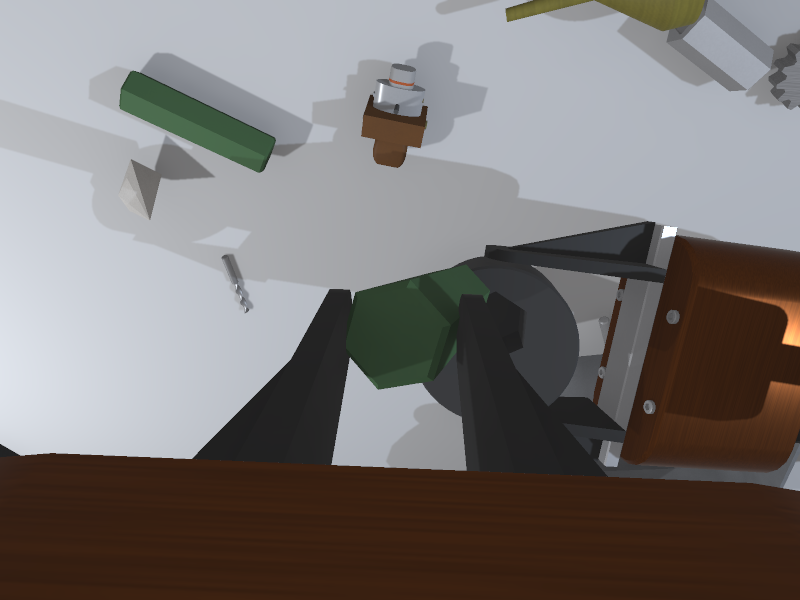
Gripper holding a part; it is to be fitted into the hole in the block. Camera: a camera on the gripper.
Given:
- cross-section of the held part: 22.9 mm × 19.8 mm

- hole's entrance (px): [492, 327]
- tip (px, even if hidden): [456, 297]
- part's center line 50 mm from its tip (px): [421, 319]
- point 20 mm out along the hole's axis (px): [494, 345]
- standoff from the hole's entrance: 1.9 mm
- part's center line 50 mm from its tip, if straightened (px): [449, 343]
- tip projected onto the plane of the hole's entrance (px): [456, 296]
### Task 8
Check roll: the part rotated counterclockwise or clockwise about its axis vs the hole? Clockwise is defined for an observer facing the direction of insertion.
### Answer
clockwise
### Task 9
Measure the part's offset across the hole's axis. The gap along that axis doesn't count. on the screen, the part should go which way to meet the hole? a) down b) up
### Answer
a
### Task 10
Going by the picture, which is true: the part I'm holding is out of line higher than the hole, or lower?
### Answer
higher
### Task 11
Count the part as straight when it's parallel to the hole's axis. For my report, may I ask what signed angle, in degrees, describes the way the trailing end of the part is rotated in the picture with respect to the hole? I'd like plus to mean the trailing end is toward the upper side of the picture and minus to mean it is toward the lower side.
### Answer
+6°
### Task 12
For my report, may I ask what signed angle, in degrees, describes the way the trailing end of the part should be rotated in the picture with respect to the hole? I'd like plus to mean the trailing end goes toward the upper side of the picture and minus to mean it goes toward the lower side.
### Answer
-6°
